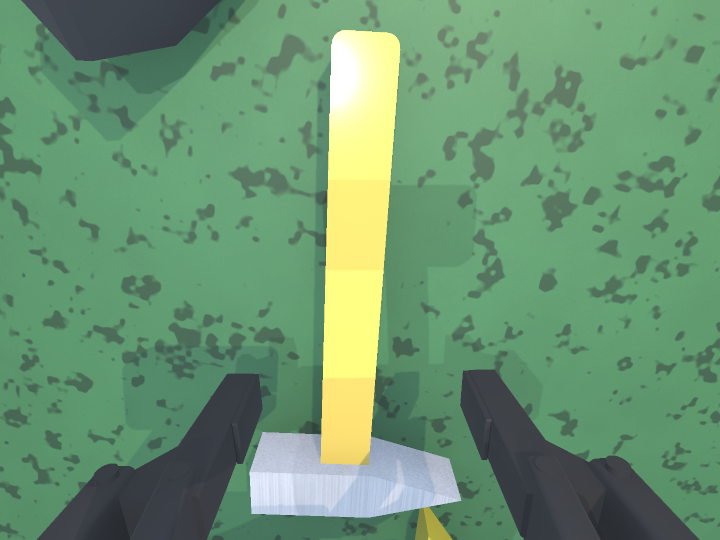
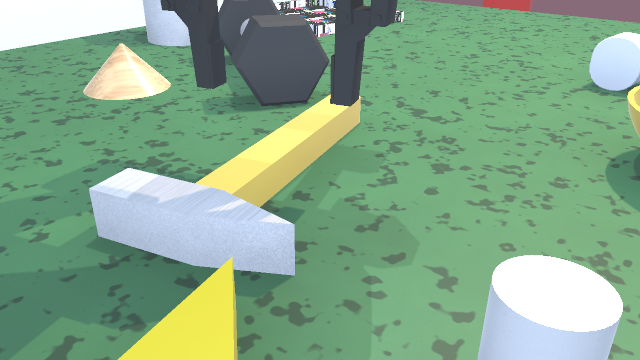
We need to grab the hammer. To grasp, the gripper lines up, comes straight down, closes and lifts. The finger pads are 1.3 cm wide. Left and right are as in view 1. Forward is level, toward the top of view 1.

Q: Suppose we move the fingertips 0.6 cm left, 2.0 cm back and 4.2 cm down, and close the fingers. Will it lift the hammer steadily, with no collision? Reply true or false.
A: true
